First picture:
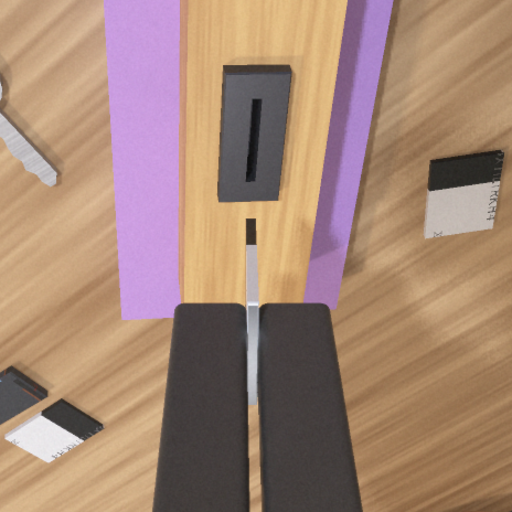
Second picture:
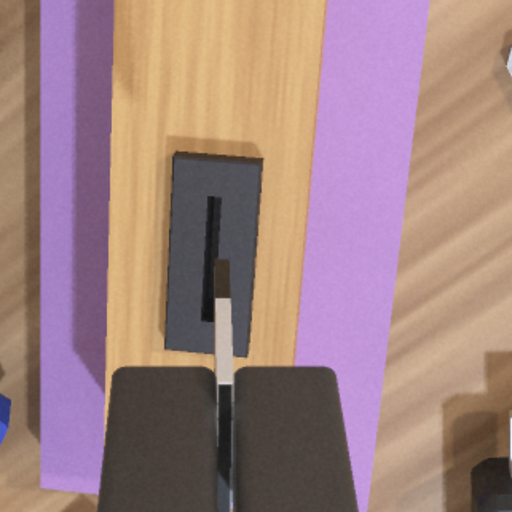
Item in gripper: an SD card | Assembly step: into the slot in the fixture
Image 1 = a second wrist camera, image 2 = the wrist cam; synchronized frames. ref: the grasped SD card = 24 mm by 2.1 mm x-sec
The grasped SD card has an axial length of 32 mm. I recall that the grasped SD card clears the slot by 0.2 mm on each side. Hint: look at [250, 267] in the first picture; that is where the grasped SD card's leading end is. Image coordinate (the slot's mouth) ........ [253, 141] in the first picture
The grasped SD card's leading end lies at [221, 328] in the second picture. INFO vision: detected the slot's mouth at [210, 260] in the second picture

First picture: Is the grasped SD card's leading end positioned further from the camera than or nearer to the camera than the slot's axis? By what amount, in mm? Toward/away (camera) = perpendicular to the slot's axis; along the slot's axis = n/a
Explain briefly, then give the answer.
The first picture: leading end at [250, 267], slot at [253, 141]
The second picture: leading end at [221, 328], slot at [210, 260]
Let g be the gap along the axis, d the offset away from the first picture's camera, and s the offset to the right in the first picture
s ≈ -7.3 mm
In the first picture it looks 25.7 mm out along the axis: 0.56 g + 0.83 d + 0.03 s = 25.7
In the second picture it looks 9.0 mm out along the axis: 0.34 g - 0.81 d + 0.48 s = 9.0
Solving: g = 42.6 mm, d = 2.5 mm
Answer: further, 2.5 mm
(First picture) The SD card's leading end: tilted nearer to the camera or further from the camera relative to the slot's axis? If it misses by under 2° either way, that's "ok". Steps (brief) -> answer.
Leading end at [250, 267]
30 mm back along its center line: [252, 349]
If it were straight, that would be at [271, 369]
The difference has a component of 20.9 px nearer to the camera
At about 3.5 px/mm, that's 20.9 / 3.5 = 6.0 mm
Its back end leans asin(6.0 / 30) = 12° that way, so its leading end points further from the camera
Answer: further
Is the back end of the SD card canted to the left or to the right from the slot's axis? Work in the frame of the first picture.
left
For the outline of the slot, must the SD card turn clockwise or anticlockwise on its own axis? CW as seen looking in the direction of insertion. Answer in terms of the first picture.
clockwise
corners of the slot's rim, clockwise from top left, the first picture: [251, 98], [262, 98], [255, 181], [245, 181]
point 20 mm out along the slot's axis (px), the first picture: [265, 188]
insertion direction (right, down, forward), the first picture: [-0.13, -0.68, 0.72]
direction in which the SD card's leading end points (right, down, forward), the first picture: [0.00, -0.55, 0.84]
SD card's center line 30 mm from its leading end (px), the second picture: [224, 449]
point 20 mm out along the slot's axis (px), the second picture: [196, 297]
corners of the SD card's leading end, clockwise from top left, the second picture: [214, 258], [229, 258], [227, 393], [213, 393]
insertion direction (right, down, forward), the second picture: [0.13, -0.39, 0.91]
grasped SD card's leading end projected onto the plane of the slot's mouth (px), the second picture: [247, 243]
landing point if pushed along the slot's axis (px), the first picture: [227, 155]
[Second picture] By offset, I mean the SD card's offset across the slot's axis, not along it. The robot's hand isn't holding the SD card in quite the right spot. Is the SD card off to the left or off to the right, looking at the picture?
It's off to the right.
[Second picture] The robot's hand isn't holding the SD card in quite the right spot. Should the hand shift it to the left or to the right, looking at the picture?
It should shift it to the left.
